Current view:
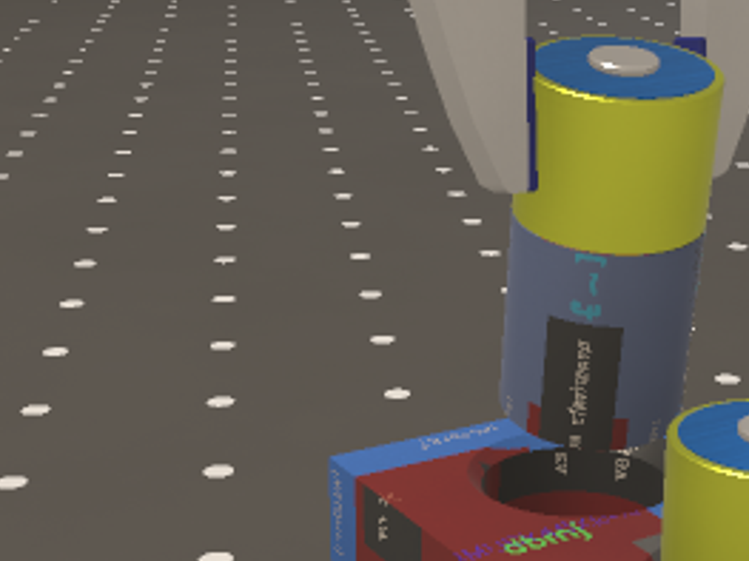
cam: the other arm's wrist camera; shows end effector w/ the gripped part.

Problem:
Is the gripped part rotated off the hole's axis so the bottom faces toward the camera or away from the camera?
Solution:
away
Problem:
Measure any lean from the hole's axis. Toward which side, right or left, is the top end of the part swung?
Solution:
right
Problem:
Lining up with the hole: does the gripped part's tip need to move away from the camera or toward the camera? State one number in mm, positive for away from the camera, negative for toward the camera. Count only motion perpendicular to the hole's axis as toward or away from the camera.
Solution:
1
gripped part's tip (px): (590, 403)
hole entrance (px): (576, 470)
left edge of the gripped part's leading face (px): (499, 395)
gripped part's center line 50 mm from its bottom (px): (623, 65)
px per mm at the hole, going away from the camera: 2.7
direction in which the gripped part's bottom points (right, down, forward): [-0.08, 0.88, 0.47]
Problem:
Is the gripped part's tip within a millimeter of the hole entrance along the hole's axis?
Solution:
no
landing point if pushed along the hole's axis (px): (588, 474)
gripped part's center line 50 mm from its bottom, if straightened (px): (602, 49)
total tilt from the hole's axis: 10 degrees
